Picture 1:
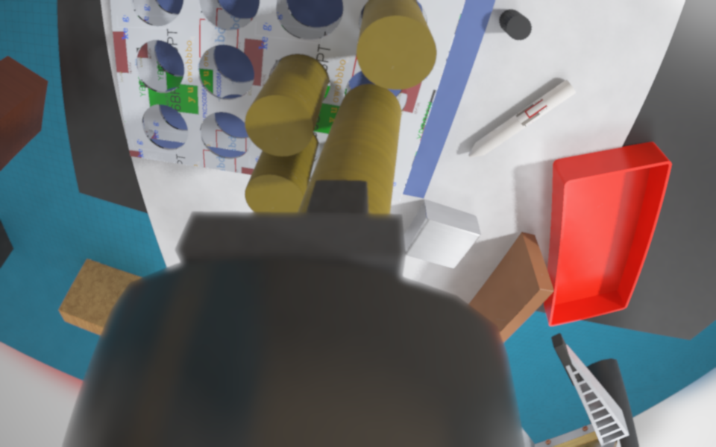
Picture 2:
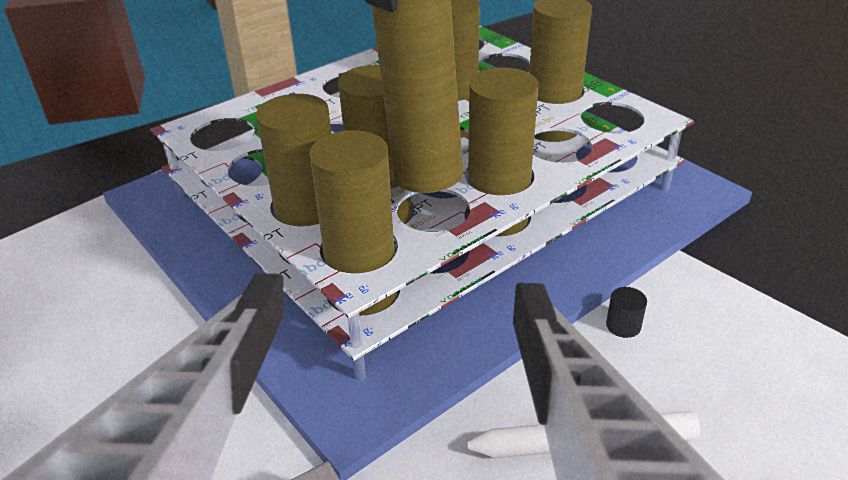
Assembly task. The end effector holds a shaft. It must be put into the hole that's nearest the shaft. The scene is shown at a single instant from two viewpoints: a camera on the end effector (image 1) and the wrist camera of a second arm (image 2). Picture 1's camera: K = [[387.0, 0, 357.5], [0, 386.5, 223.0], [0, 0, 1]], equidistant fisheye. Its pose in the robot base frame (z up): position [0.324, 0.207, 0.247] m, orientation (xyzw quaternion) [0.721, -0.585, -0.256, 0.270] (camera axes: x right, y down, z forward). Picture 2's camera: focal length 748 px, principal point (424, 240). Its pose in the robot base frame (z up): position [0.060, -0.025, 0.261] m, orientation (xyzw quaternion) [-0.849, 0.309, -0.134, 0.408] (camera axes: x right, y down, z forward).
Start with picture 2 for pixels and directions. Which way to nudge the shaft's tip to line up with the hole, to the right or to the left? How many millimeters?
2 mm right

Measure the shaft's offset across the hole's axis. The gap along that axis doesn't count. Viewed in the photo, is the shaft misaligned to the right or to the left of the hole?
Left

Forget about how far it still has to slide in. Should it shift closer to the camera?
Yes

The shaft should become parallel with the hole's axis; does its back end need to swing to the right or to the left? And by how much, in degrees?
4° right

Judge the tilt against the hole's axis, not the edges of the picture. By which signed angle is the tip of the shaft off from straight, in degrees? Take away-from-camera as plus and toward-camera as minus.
-3°

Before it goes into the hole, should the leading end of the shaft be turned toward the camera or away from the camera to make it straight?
away
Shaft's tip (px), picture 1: (370, 111)
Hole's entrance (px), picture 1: (375, 96)
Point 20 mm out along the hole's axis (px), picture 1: (375, 112)
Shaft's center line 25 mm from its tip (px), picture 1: (364, 136)
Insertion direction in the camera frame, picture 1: [0.05, -0.69, 0.72]
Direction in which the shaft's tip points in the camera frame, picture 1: [0.14, -0.68, 0.72]
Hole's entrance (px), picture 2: (433, 209)
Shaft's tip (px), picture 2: (428, 174)
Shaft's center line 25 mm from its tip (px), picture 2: (423, 124)
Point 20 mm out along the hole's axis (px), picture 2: (432, 173)
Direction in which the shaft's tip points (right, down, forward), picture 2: [0.09, 0.81, 0.58]
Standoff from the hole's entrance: 19 mm
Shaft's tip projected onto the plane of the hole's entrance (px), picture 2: (429, 207)
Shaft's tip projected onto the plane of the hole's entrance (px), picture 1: (371, 96)
